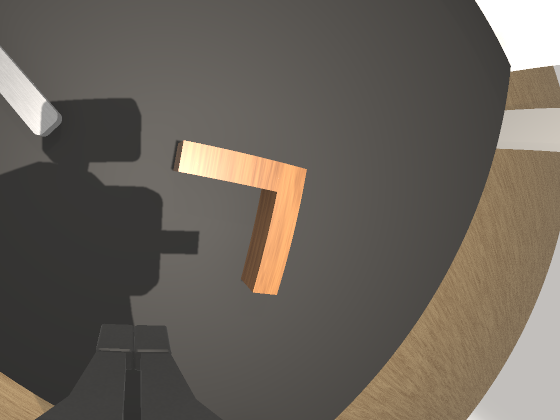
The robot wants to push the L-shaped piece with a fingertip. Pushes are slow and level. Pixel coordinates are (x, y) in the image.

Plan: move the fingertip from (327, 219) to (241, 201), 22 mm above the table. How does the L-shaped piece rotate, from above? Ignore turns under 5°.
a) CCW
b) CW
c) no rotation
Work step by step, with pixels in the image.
In the image, it goes mostly left.
The center of mass is at (254, 202). Projected to the push's height, it's at (258, 203).
The push's line passes through the center of mass.
Pushing left, through the center of mass, slides it with almost no turn.
Answer: c
